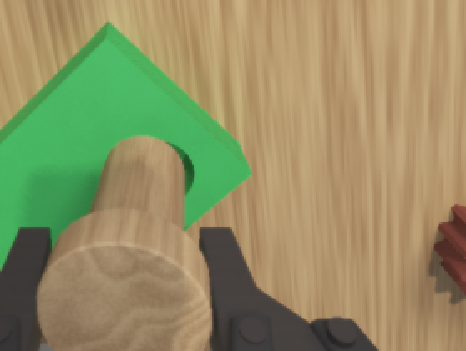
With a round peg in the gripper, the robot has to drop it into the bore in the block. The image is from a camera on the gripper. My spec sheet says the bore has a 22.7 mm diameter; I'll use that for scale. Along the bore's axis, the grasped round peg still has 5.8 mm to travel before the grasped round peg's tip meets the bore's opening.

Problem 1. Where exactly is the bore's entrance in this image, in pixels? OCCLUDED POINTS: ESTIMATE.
(156, 175)
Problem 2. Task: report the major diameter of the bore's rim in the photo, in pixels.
76 px
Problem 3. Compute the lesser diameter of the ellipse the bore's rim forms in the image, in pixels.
67 px
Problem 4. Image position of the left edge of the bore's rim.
(118, 177)
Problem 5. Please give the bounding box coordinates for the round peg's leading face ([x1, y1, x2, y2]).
[112, 139, 177, 197]
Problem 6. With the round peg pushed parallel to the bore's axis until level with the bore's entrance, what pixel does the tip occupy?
(143, 157)
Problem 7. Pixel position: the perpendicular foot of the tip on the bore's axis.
(157, 186)
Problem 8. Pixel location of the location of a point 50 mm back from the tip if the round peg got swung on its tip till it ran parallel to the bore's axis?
(153, 318)
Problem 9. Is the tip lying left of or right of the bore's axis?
left
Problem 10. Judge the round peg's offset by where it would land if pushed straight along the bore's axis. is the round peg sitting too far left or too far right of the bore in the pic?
too far left
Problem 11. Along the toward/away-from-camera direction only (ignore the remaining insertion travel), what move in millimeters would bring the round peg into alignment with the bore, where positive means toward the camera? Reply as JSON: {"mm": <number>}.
{"mm": -6}
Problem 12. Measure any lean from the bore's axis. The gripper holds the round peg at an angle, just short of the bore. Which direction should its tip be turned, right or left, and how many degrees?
Left, 7 degrees
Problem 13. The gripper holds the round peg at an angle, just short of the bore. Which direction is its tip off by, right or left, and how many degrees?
Right, 7 degrees
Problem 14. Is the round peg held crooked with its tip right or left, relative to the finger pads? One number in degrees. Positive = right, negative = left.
7
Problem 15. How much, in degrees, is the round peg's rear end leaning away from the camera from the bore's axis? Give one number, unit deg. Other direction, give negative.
-1
